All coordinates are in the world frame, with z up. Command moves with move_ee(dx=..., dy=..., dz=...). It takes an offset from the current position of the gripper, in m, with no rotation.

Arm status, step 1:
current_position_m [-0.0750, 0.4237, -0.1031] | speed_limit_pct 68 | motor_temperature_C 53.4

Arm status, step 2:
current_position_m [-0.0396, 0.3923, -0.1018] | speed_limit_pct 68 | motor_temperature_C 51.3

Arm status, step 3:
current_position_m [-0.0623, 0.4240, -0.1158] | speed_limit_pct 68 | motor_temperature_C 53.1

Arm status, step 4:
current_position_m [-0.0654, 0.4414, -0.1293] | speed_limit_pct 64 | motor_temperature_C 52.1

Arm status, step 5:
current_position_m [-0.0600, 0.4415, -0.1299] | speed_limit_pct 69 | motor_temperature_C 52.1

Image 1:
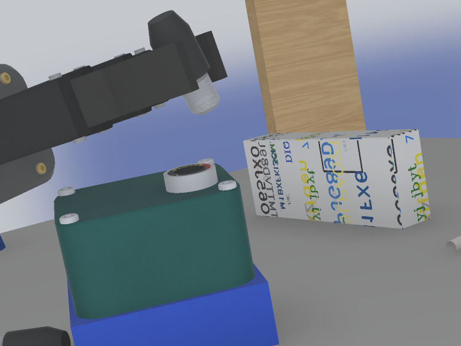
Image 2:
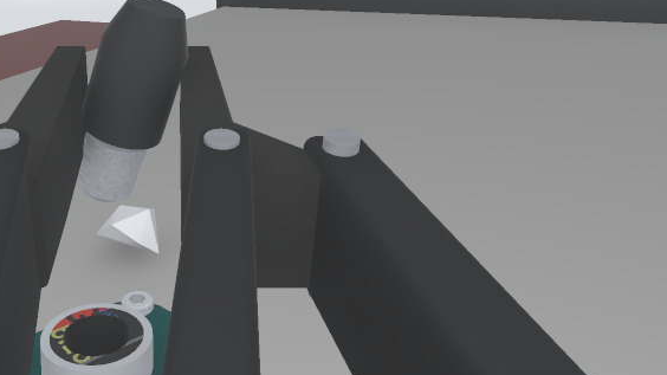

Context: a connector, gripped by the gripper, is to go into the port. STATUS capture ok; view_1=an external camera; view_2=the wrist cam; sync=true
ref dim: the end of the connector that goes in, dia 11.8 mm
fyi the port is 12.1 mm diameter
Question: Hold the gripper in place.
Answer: move_ee(dx=0.0000, dy=0.0000, dz=0.0000)
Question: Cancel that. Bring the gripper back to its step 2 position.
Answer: move_ee(dx=0.0204, dy=-0.0492, dz=0.0281)
